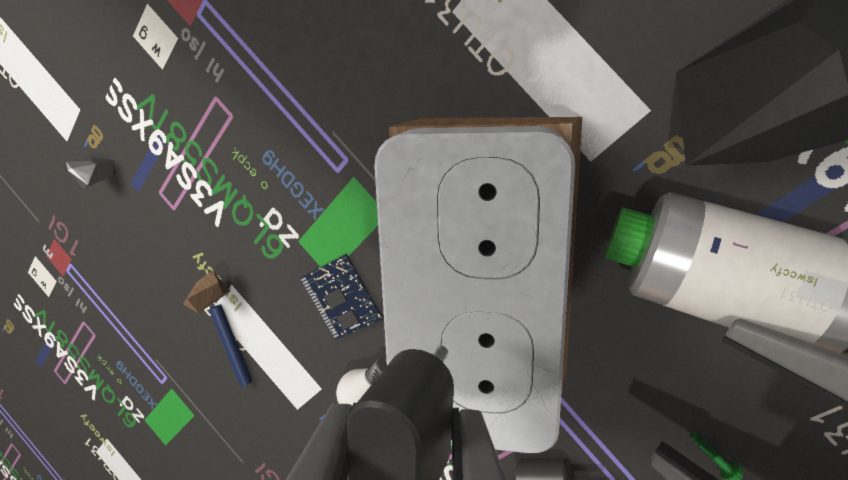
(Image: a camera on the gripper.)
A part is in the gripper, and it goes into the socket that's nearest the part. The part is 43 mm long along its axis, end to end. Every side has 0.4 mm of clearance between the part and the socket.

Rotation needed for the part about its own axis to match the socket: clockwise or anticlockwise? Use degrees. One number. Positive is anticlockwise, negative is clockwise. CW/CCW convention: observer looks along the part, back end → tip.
+4
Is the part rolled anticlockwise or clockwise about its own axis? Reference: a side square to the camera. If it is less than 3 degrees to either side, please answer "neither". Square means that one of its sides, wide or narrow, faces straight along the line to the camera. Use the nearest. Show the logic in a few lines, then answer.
Across its tip, its midline runs from (435, 375) to (447, 378)
Square to the camera, that would run from (435, 373) to (446, 380)
So it's rolled about 24° anticlockwise
=> anticlockwise
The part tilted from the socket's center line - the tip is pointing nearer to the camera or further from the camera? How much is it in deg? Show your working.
Tip at (441, 376)
30 mm back along its center line: (403, 439)
If it were straight, that would be at (423, 441)
The difference has a component of 4.7 px further from the camera
At about 3.1 px/mm, that's 4.7 / 3.1 = 1.5 mm
Its back end leans asin(1.5 / 30) = 3° that way, so its tip points nearer to the camera
=> nearer, 3 degrees
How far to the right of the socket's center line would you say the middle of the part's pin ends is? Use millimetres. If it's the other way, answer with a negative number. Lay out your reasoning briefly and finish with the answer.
Tip at (441, 376), socket at (486, 364)
Gap along the axis ≈ 21.9 mm
Pushed straight in, it lands at (450, 342)
Its miss has a component of 39.0 px to the left
Scale that way ≈ 2.81 px/mm
Offset = 39.0 / 2.81 = 13.9 mm
=> -13.9
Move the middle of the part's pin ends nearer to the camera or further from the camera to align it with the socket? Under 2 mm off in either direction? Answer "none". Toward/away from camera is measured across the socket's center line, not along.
further
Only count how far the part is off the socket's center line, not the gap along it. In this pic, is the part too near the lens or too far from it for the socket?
Too near
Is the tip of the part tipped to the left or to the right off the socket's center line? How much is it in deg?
right, 10 degrees
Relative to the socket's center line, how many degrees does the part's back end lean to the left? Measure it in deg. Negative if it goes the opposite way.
+10
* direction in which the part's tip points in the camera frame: [0.37, -0.31, 0.88]
